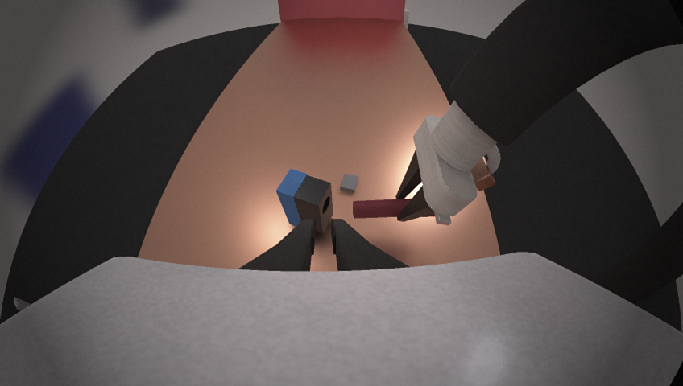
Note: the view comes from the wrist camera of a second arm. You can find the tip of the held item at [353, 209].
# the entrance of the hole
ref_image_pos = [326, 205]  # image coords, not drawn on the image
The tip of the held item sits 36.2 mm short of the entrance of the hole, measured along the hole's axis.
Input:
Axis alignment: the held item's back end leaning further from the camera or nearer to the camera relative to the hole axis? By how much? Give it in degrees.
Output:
0.5° further

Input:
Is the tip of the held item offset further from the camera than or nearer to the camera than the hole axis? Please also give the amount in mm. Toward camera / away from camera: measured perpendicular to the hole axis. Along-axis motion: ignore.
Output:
Hard to tell from this view: somewhere between 1.0 mm nearer and 21.0 mm further. A closer look or another angle would help.

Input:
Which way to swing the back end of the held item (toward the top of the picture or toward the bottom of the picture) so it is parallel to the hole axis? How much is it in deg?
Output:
20.9° down

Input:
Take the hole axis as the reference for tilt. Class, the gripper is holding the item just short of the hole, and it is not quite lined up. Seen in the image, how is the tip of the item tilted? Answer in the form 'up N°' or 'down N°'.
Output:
down 20.9°
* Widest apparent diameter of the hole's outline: 19 px
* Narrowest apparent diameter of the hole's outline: 5 px
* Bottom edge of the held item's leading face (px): [354, 218]
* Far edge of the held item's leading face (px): [354, 210]
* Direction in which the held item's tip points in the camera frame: [-0.98, 0.05, 0.21]
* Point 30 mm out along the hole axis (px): [347, 212]
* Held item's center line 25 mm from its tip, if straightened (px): [371, 215]
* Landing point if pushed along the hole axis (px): [328, 201]
